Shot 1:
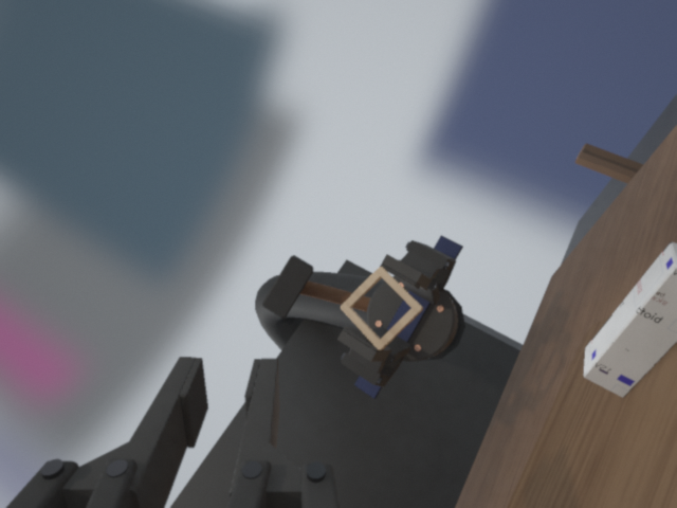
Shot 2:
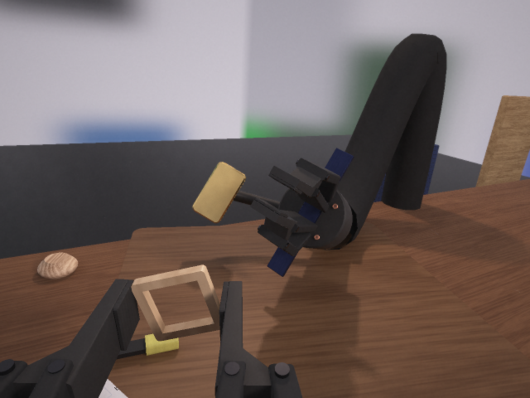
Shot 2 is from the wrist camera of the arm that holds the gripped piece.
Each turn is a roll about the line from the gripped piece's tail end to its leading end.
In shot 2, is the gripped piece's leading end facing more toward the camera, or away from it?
away

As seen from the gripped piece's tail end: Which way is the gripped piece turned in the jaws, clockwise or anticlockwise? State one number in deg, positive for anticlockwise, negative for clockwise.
+15

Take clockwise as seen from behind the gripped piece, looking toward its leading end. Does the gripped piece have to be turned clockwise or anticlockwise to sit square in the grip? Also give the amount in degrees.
15° clockwise
